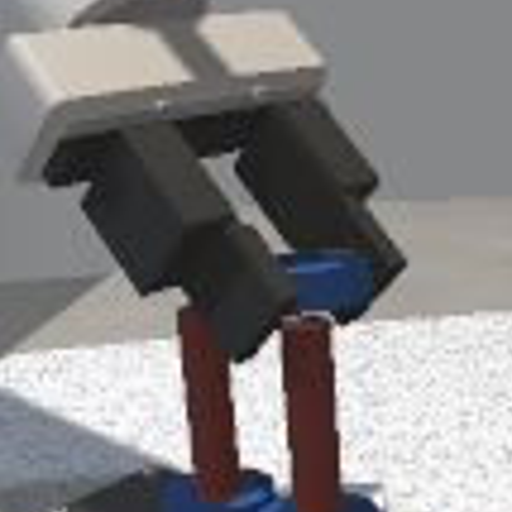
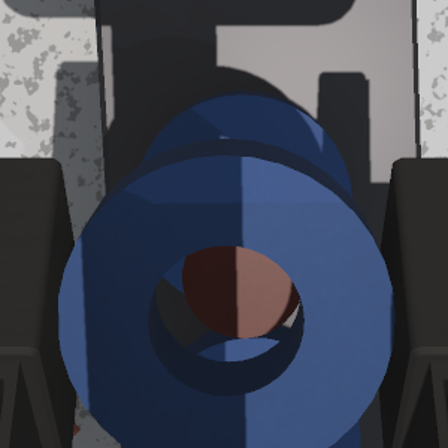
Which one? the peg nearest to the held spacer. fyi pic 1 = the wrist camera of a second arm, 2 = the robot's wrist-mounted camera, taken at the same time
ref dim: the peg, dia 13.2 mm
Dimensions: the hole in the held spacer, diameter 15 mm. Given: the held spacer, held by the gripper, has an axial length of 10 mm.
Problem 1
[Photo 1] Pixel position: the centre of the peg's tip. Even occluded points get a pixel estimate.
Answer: [304, 322]

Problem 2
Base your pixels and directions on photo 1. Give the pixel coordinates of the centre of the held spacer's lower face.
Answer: [306, 301]

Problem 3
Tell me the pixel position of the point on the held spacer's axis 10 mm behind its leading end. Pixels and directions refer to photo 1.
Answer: [302, 261]

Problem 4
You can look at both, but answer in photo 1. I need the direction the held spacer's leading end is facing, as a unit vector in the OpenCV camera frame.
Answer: [0.09, 0.93, 0.36]

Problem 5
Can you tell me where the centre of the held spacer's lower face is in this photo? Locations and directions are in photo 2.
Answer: [228, 292]

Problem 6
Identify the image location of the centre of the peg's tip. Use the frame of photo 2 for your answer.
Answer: [243, 278]

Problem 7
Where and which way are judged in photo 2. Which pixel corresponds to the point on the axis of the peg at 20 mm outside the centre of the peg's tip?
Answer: [243, 324]

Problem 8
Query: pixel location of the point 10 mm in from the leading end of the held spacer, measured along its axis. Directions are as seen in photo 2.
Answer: [226, 321]

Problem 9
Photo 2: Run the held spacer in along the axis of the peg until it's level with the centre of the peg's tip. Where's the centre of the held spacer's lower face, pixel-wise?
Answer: [228, 281]

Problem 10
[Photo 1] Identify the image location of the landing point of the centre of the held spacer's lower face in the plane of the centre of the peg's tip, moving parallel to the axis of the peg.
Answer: [307, 321]

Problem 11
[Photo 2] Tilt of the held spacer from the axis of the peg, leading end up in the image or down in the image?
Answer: Up

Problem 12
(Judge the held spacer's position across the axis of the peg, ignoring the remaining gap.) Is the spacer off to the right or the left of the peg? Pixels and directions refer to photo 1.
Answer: It's off to the right.
